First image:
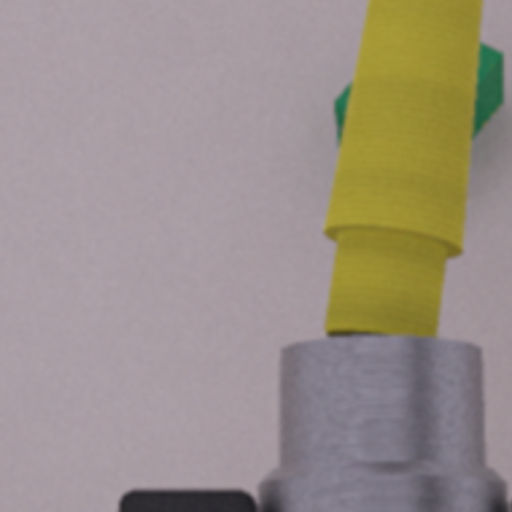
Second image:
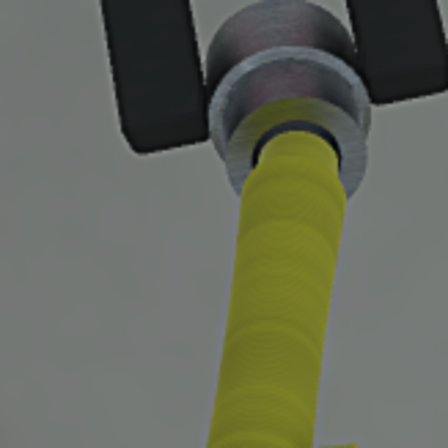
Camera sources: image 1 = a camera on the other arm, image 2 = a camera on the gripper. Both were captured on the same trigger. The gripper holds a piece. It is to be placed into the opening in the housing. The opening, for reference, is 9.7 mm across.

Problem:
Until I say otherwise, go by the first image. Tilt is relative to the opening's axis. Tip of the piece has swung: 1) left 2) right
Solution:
1
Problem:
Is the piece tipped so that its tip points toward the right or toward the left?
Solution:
Its tip points toward the left.
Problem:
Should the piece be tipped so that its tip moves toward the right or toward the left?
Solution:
Its tip should move toward the right.
